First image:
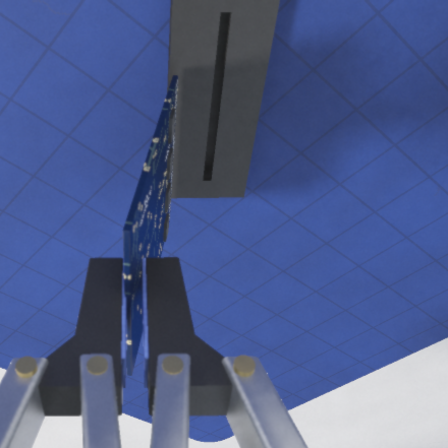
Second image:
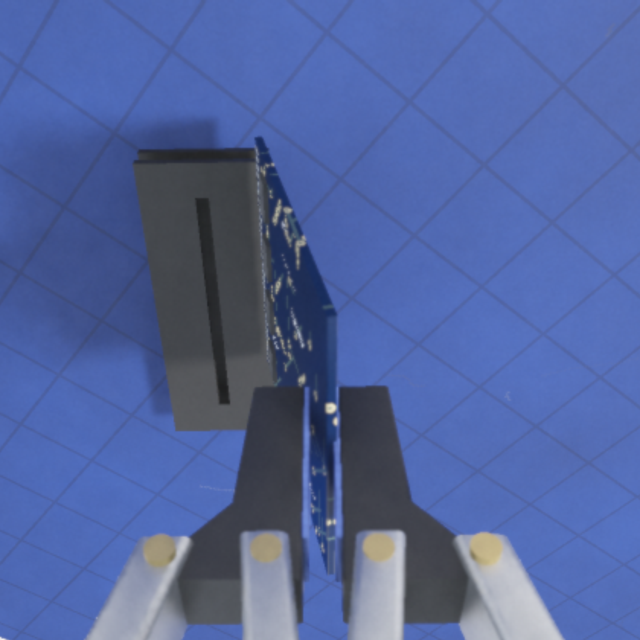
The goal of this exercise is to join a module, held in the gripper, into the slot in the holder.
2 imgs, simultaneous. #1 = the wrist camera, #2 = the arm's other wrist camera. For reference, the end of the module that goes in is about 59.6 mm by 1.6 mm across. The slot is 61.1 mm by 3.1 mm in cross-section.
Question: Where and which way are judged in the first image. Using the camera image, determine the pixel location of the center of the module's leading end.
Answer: (171, 155)

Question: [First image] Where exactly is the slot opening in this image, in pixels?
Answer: (215, 107)

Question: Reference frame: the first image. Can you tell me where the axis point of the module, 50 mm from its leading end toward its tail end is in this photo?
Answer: (142, 262)

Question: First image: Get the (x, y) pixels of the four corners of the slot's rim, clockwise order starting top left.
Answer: (220, 12), (231, 12), (211, 180), (202, 180)

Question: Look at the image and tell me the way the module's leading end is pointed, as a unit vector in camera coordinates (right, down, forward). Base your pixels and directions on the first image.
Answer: [0.22, -0.70, 0.68]

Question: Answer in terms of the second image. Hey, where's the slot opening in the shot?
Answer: (214, 310)

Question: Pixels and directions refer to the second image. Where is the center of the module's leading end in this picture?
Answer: (265, 259)

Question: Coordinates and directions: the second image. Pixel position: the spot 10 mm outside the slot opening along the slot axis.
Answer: (210, 334)

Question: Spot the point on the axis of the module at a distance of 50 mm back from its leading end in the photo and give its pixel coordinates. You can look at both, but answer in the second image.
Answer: (309, 394)

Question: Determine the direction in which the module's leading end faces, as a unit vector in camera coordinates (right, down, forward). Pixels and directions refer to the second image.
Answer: [-0.21, -0.60, 0.77]

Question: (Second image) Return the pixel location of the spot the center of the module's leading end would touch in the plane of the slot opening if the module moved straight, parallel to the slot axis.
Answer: (265, 251)

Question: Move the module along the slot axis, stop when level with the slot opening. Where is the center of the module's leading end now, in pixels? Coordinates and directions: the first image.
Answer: (170, 149)

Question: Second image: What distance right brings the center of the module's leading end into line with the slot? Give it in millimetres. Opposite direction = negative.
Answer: -10.3

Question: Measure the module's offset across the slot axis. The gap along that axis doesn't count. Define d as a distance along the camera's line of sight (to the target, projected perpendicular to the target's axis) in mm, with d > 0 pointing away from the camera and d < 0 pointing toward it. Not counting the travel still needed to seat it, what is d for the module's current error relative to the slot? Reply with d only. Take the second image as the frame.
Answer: -18.8

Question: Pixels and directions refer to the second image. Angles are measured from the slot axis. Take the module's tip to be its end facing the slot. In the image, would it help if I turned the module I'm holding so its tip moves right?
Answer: Yes
